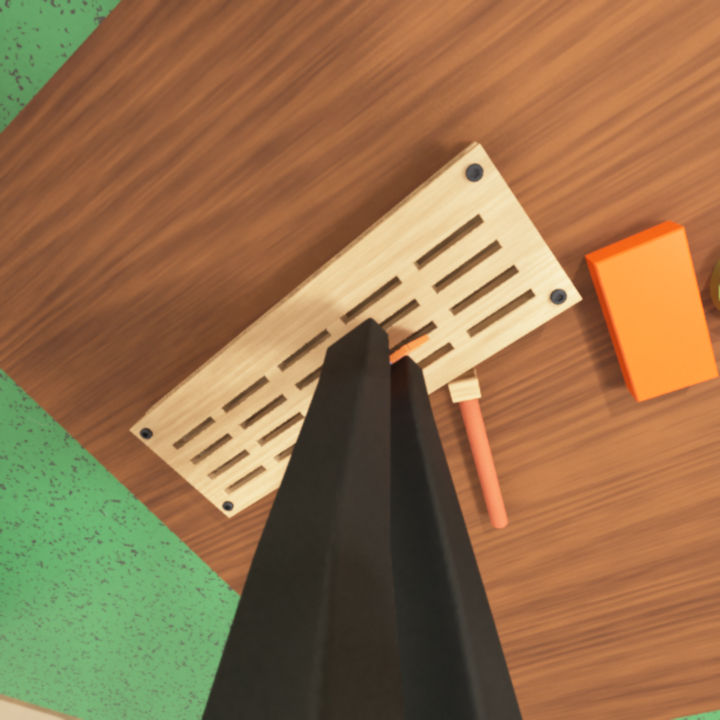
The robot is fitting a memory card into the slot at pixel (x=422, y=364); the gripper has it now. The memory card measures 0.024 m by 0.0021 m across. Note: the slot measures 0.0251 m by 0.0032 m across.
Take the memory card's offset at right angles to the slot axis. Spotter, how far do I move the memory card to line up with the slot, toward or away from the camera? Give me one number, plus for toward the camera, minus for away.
-3.3 mm

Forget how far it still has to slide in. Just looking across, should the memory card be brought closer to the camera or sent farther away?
farther away

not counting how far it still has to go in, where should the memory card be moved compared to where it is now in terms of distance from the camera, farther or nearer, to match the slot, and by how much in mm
farther, 3.3 mm

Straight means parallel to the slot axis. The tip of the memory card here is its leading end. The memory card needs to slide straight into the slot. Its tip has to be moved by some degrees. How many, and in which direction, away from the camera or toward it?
16 degrees, toward the camera.

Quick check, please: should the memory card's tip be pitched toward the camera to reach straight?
Yes

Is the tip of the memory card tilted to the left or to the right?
The tip is tilted to the right.

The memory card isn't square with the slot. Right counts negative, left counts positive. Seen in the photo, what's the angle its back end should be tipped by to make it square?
-13°

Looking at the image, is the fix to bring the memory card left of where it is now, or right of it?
The fix is to bring it right.
